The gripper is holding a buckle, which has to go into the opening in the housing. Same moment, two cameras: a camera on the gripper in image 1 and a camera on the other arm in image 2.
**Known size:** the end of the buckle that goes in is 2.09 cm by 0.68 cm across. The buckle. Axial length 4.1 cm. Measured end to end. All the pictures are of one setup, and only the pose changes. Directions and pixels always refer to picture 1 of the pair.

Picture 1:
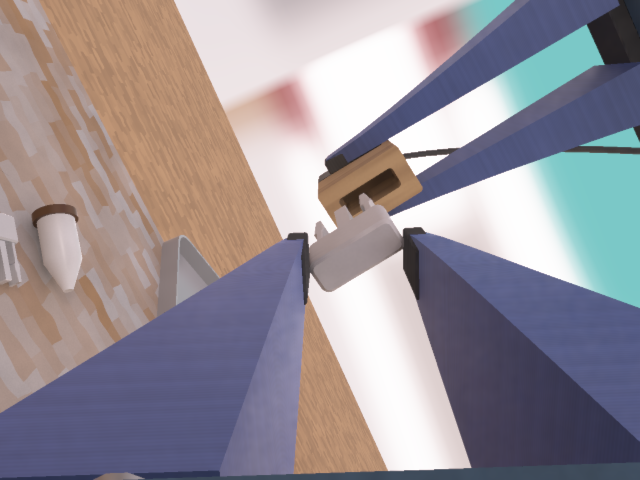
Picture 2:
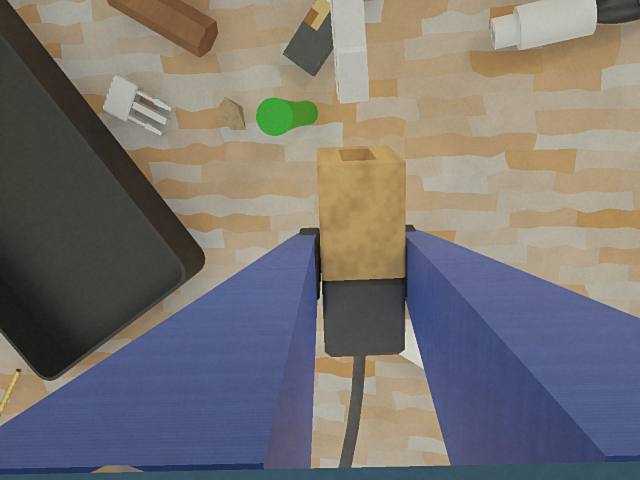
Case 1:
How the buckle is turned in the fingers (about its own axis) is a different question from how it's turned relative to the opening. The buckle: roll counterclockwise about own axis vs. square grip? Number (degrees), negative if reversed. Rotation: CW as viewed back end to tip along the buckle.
29.7
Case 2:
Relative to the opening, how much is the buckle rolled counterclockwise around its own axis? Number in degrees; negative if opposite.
-0.2
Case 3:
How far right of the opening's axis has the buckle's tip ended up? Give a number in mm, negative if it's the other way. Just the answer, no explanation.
-9.1
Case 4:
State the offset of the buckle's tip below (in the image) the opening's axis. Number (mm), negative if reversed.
5.8
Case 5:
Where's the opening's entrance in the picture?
(369, 192)
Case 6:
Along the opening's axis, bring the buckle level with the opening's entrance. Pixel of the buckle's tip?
(343, 209)
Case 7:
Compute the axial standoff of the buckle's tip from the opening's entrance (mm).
11.9 mm

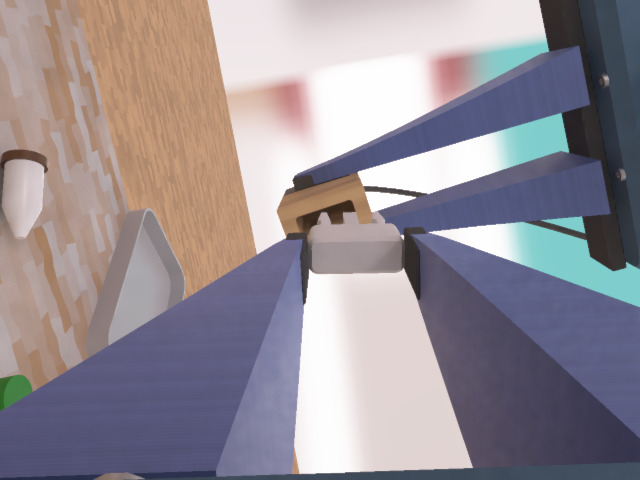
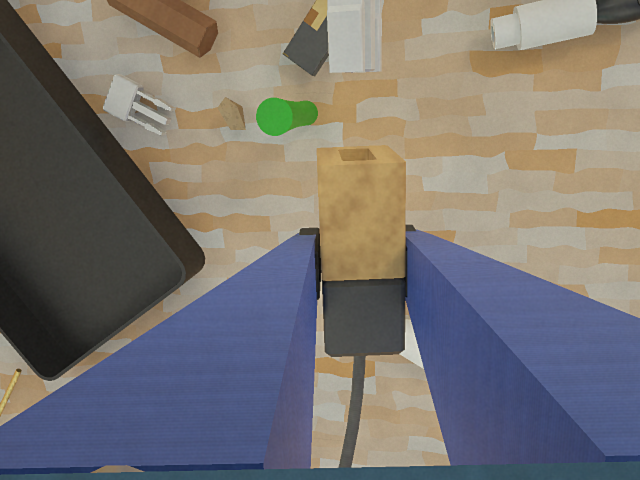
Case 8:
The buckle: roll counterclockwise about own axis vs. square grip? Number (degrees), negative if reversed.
-1.6
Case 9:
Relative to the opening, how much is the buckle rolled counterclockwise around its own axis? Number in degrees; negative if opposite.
-17.7
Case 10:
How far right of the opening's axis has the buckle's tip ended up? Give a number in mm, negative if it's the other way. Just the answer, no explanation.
7.6
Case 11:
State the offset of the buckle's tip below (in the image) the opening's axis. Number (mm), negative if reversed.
-2.6
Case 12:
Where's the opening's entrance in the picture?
(326, 218)
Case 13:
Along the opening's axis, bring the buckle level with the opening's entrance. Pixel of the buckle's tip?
(347, 211)
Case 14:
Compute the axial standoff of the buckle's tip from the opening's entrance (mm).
18.2 mm
